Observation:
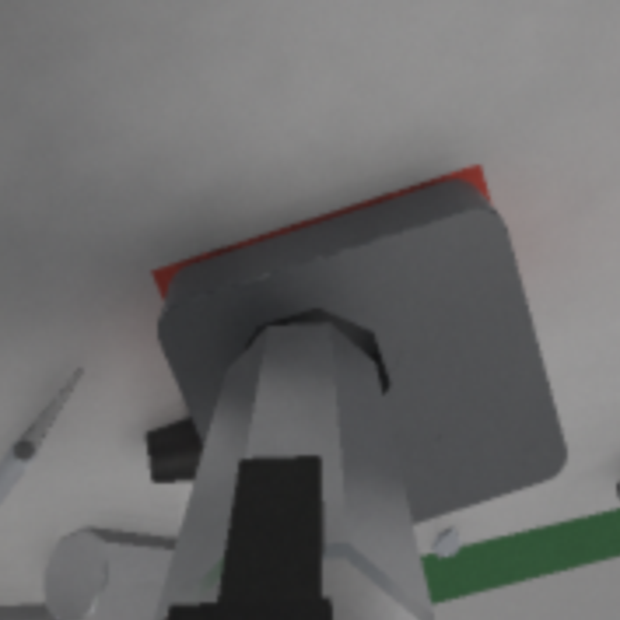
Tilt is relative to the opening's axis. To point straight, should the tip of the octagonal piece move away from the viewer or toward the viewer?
toward

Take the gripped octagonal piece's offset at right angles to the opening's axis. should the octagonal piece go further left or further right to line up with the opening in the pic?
further right

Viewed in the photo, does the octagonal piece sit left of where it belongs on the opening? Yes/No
Yes

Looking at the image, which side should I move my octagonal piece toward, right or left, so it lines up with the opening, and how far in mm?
Right, 2.1 mm
